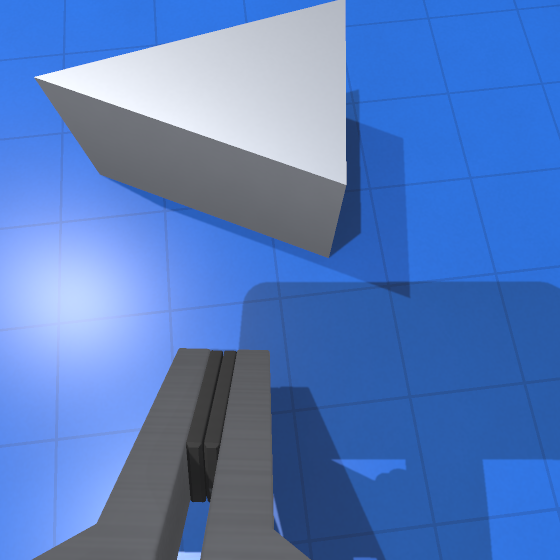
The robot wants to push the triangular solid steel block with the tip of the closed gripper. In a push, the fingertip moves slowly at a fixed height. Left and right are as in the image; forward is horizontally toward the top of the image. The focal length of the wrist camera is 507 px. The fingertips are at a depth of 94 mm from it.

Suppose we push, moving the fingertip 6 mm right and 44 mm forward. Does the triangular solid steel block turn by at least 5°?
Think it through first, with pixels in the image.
The push goes from (224, 375) to (260, 166).
In the image, it goes mostly up.
The center of mass is at (247, 138). Projected to the push's height, it's at (249, 151).
The push's line passes right of the center of mass.
Pushing up, right of the center of mass, turns it counterclockwise.
Answer: Yes.

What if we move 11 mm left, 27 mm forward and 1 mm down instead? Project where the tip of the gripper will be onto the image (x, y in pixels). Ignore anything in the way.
(173, 239)
